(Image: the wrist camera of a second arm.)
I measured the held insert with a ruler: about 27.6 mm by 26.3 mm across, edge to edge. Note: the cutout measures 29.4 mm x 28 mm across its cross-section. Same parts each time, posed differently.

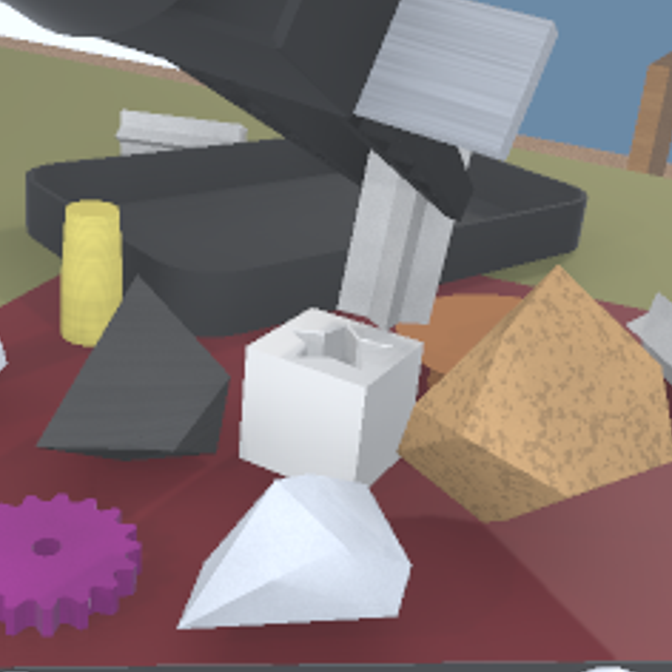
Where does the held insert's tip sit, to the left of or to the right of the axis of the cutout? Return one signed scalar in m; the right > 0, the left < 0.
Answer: +0.0121
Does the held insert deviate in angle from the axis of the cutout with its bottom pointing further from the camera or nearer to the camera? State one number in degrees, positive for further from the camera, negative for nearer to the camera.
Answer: +1
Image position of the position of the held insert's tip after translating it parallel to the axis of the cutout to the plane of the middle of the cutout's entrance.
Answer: (379, 329)

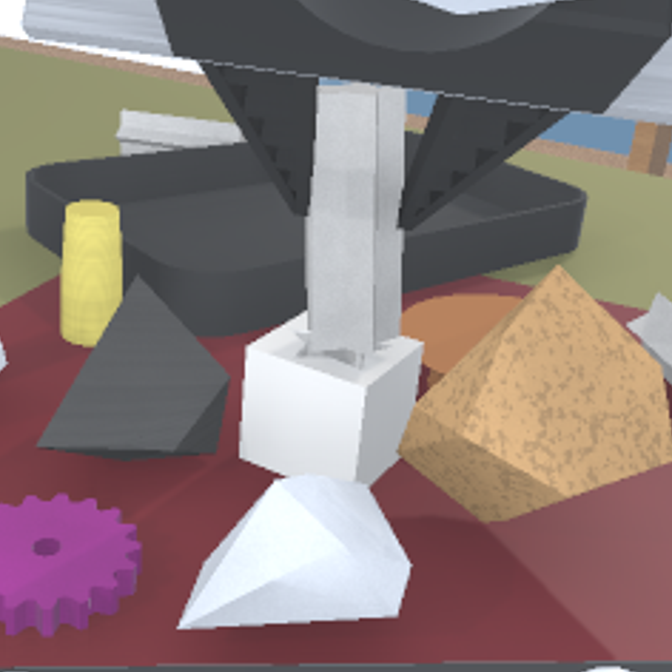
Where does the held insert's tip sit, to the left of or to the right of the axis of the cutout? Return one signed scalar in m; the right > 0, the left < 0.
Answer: +0.0037
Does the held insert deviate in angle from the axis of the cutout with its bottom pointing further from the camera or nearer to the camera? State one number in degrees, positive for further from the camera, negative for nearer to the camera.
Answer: -3
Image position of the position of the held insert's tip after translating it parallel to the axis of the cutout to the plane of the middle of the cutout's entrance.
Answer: (349, 349)

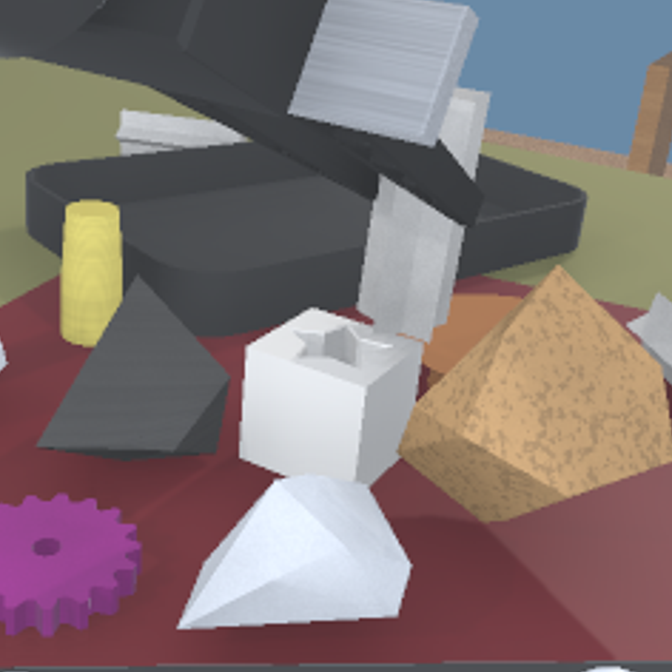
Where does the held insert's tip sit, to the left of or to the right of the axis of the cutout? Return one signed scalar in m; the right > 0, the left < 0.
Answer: +0.0182
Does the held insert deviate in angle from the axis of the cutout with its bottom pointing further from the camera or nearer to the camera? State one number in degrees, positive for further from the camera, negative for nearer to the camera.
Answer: +1
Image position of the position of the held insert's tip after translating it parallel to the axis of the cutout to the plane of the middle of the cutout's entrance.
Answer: (400, 331)

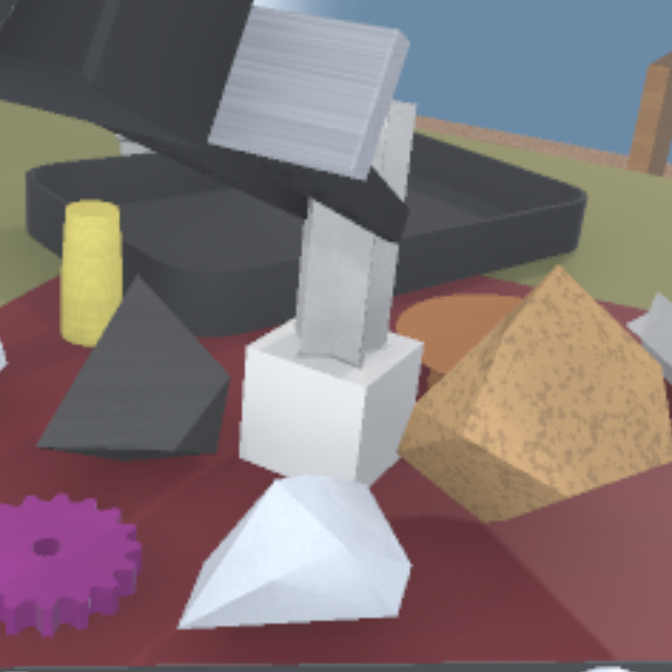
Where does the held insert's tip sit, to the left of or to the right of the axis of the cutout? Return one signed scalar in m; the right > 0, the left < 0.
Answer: 0.0000
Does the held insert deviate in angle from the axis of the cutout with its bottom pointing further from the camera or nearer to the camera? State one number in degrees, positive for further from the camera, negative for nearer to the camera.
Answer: 0
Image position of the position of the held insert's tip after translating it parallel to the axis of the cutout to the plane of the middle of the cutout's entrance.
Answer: (336, 344)

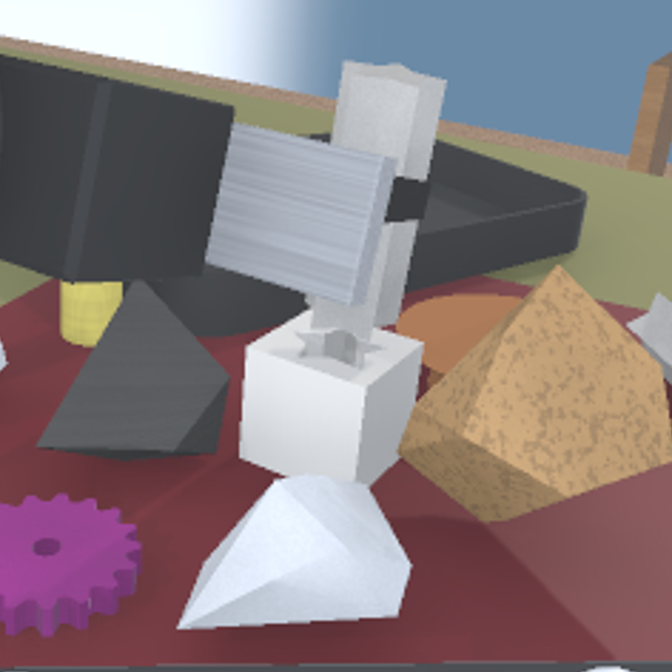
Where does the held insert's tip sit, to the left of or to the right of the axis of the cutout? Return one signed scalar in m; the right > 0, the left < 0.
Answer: +0.0023
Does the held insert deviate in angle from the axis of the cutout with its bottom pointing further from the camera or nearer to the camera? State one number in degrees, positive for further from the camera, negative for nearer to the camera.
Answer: +1
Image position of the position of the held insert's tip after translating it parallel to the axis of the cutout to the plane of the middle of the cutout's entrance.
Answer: (344, 347)

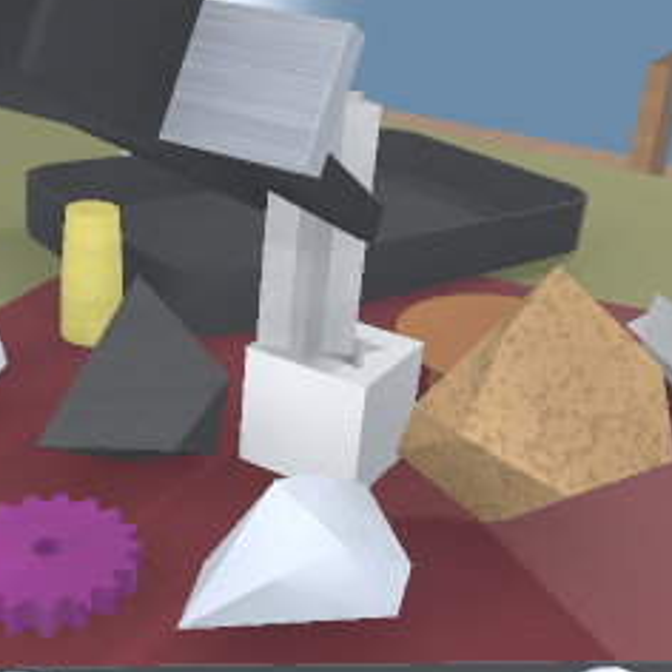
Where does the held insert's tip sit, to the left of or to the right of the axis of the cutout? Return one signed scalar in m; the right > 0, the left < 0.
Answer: -0.0089
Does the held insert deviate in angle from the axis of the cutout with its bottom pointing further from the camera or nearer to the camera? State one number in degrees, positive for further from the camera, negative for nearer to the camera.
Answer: 0
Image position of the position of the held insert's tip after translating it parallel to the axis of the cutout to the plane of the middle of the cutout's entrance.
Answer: (305, 346)

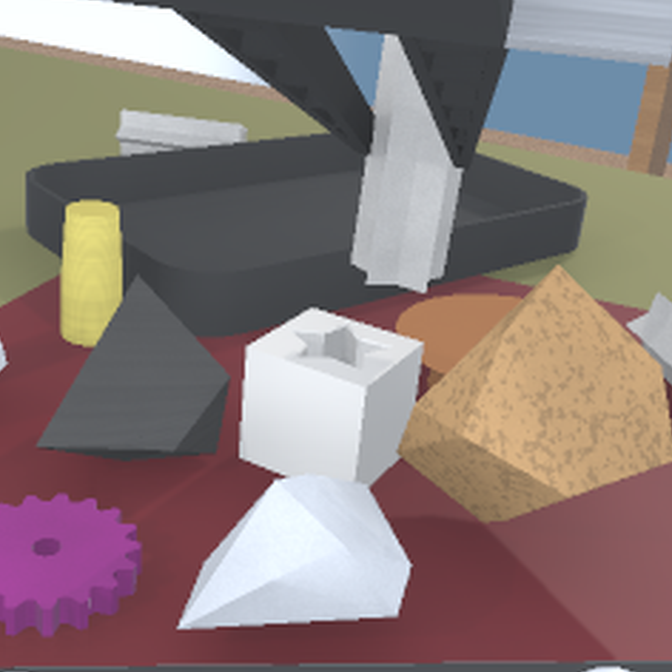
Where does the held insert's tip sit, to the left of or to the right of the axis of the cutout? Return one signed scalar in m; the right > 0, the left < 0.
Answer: +0.0149
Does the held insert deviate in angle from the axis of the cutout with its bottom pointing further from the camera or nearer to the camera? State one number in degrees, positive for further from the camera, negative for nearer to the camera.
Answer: -1
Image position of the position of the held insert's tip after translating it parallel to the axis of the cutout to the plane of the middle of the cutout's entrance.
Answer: (388, 333)

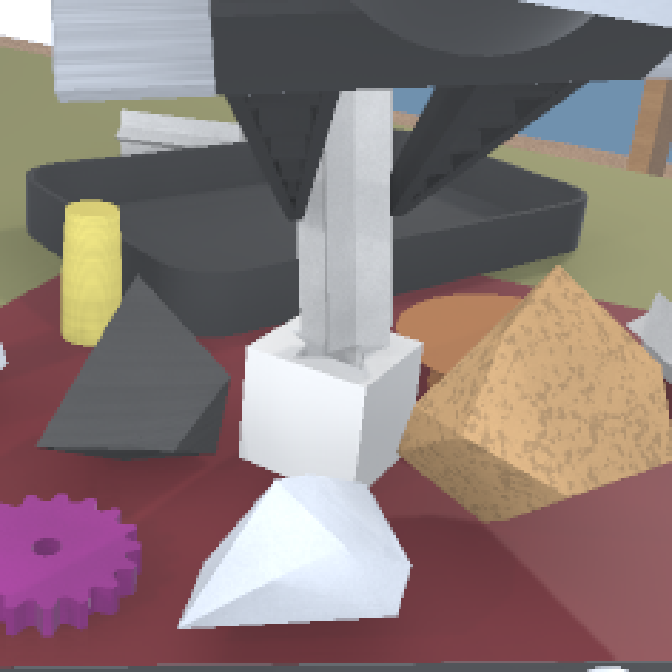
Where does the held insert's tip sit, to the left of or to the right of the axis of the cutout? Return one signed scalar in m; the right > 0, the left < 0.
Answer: +0.0036
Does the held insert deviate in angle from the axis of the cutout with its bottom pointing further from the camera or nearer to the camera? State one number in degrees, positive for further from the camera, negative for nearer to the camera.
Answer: -3
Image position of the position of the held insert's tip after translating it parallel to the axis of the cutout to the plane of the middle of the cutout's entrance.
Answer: (348, 348)
